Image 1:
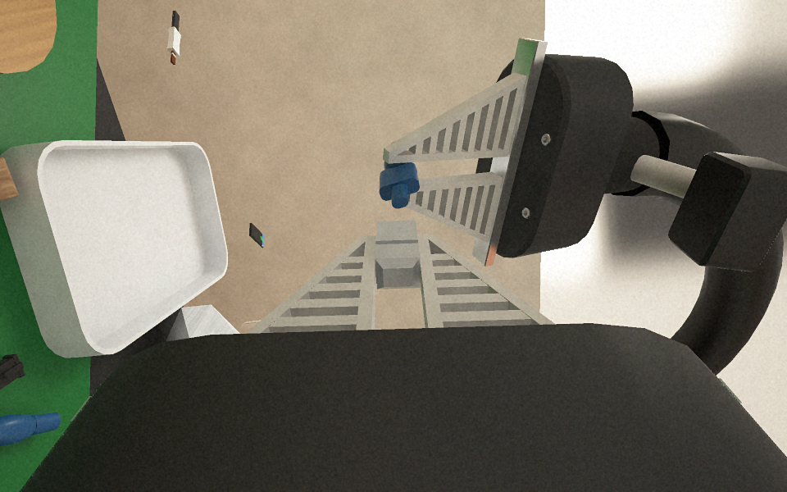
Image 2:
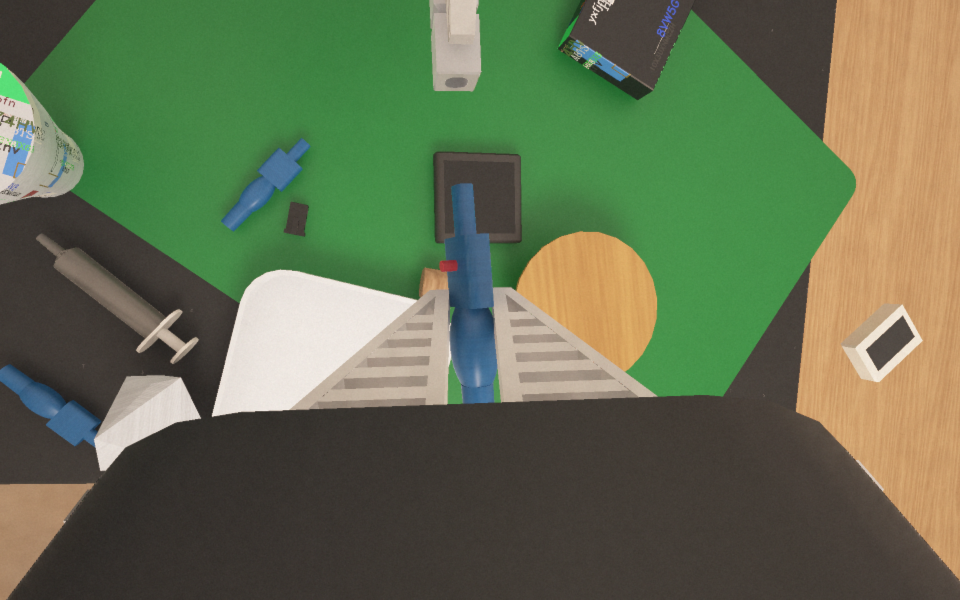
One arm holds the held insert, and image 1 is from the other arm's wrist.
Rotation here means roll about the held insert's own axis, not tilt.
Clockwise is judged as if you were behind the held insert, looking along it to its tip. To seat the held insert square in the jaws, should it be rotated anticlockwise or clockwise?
anticlockwise
